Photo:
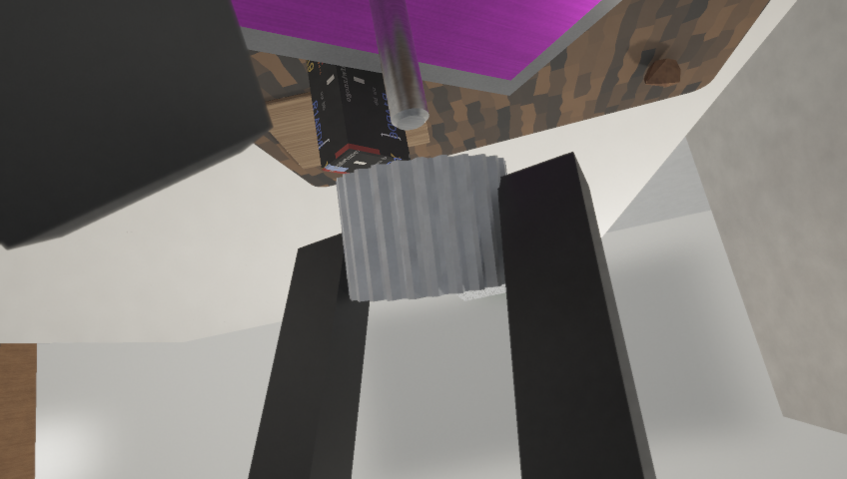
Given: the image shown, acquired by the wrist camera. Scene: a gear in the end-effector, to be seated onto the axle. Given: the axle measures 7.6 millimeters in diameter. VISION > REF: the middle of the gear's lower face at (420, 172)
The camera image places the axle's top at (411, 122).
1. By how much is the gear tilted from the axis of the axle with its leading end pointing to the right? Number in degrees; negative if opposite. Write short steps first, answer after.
Leading end at (420, 172)
20 mm back along its center line: (433, 277)
If it were straight, that would be at (440, 275)
The difference has a component of 7.8 px to the left
At about 5.43 px/mm, that's 7.8 / 5.43 = 1.4 mm
Its rear end leans asin(1.4 / 20) = 4° that way, so its leading end points to the right
Answer: 4
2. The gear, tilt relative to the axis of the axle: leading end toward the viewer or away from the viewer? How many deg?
toward, 13°
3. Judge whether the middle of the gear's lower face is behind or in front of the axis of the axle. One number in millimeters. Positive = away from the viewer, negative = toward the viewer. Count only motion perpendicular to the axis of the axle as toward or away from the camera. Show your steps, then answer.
Leading end at (420, 172), axle at (411, 122)
Gap along the axis ≈ 11.1 mm
Pushed straight on, it lands at (410, 120)
Its miss has a component of 2.5 px toward the viewer
Scale that way ≈ 2.46 px/mm
Offset = 2.5 / 2.46 = 1.0 mm
Answer: -1.0
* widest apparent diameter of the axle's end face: 29 px
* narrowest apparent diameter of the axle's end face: 14 px
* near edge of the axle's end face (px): (409, 115)
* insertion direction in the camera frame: [-0.18, -0.95, 0.24]
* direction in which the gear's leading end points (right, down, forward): [-0.12, -0.99, 0.01]
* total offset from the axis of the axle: 1.0 mm
